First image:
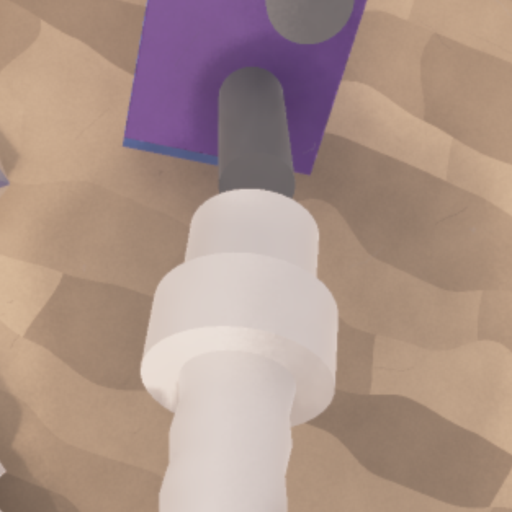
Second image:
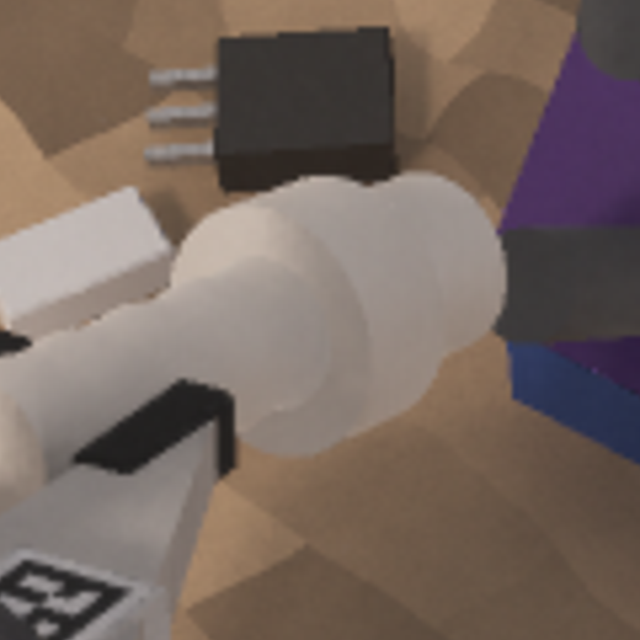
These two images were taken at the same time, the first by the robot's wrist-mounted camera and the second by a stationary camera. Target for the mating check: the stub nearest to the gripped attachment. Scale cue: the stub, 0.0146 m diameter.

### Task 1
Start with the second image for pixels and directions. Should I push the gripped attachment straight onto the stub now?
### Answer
No. Tilt the gripped attachment's tail end 14 degrees up in the image and 10 degrees toward the camera, pivoting on its leading end. Shift the gripped attachment 3.5 mm down in the image. Then slide it straight on.
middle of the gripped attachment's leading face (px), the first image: [254, 233]
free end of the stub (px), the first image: [256, 186]
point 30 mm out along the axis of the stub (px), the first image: [262, 277]
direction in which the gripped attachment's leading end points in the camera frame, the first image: [0.11, -0.82, 0.57]
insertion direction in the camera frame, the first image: [0.00, -0.63, 0.78]
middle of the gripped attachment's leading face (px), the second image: [434, 260]
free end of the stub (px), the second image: [524, 286]
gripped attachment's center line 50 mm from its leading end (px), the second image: [146, 385]
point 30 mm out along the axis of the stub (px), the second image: [403, 291]
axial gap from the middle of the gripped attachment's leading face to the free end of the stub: 21.9 mm
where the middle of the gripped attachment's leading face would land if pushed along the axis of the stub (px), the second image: [520, 257]
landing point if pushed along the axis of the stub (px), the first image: [250, 171]

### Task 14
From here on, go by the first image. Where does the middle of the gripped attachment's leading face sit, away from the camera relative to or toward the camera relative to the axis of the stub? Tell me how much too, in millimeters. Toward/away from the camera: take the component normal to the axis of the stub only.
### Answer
toward, 3.4 mm

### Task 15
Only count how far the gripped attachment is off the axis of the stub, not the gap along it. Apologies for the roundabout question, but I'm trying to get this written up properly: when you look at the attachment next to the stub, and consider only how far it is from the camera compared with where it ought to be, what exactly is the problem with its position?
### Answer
It's too close to the camera
